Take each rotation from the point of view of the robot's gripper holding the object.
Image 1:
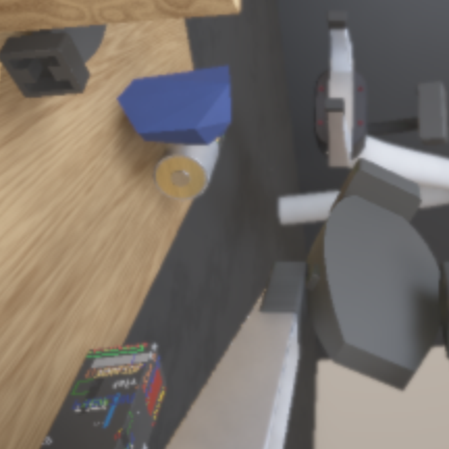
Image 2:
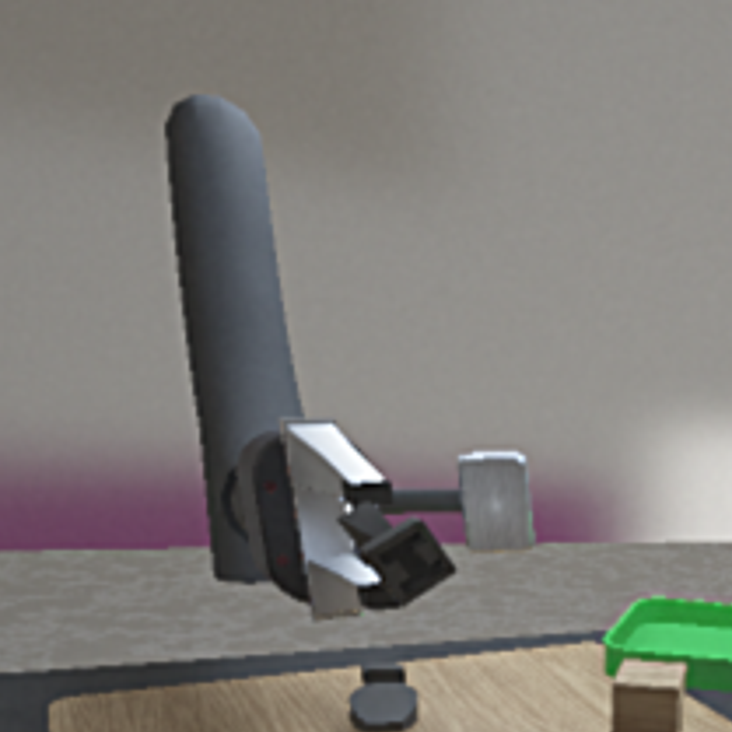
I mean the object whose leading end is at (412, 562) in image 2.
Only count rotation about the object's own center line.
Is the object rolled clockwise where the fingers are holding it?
Yes
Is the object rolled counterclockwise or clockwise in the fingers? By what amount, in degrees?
Clockwise, 27°
